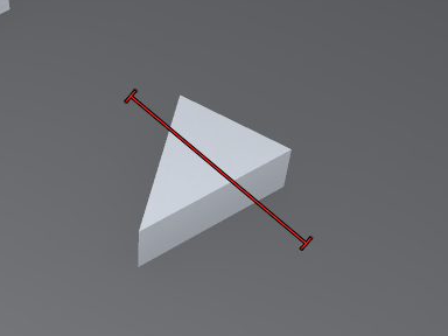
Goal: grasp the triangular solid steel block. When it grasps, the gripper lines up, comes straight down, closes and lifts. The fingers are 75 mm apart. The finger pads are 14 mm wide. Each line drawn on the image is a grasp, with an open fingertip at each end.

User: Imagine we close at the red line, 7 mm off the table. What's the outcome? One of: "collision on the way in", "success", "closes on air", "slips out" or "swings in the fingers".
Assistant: success
